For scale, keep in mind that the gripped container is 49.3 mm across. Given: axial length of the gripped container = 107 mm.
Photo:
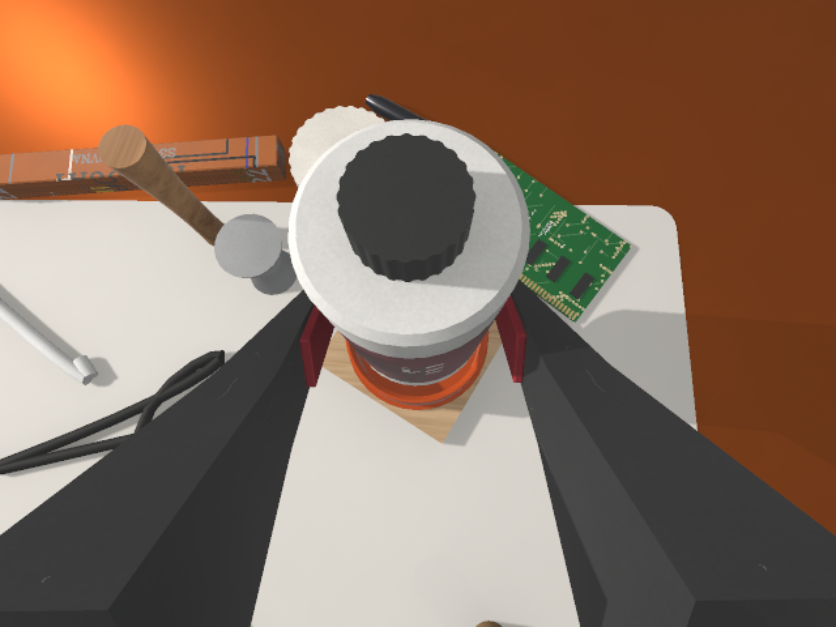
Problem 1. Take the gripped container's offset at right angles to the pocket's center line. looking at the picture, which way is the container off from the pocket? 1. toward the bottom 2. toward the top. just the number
1
